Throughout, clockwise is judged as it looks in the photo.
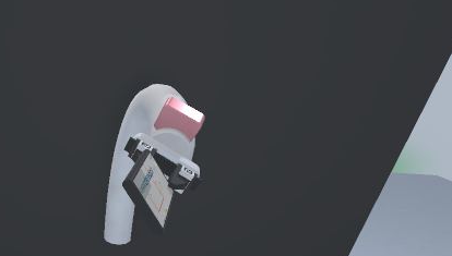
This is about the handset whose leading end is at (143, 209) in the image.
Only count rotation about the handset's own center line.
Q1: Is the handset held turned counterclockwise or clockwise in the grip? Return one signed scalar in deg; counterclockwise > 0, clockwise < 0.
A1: -28.2
